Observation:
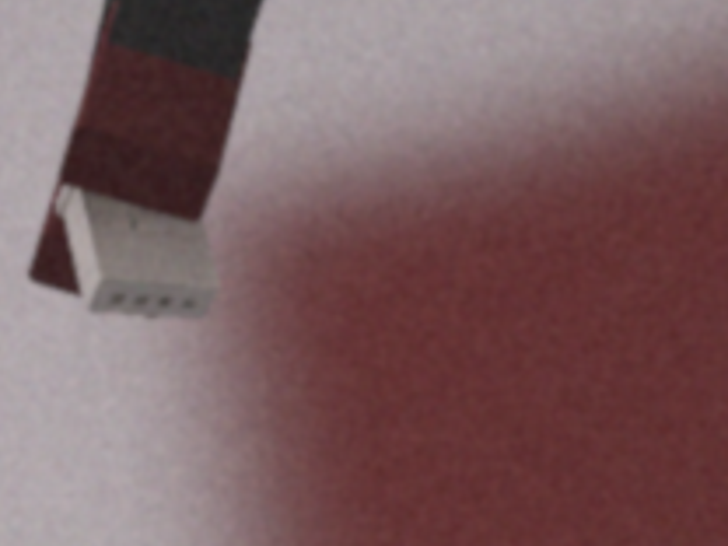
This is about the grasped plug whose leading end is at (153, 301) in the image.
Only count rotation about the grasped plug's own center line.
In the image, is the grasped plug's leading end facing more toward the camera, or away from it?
Toward
